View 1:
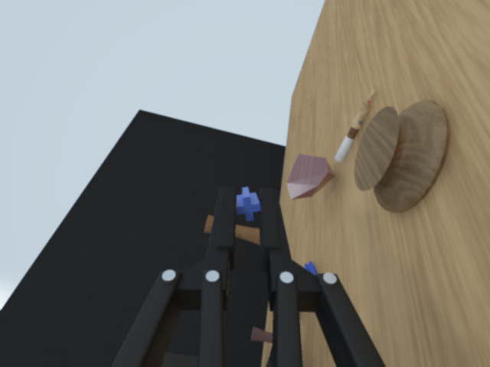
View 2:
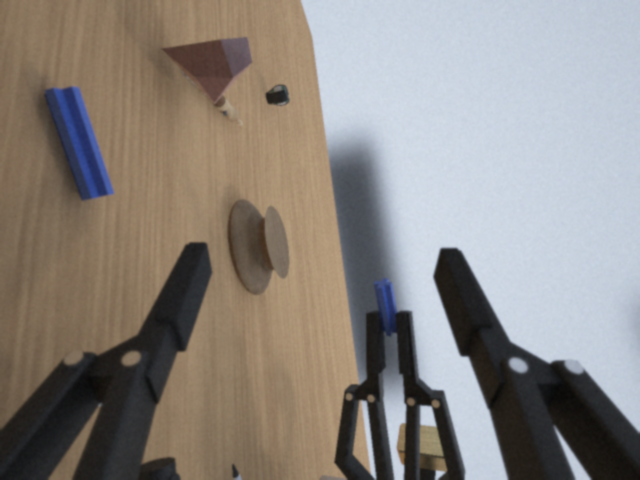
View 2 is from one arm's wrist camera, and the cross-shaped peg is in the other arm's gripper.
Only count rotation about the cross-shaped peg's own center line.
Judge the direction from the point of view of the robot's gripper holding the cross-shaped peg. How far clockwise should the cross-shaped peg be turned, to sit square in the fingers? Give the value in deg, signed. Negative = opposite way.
10
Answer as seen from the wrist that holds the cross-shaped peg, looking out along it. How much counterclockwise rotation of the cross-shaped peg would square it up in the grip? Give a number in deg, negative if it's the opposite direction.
-10
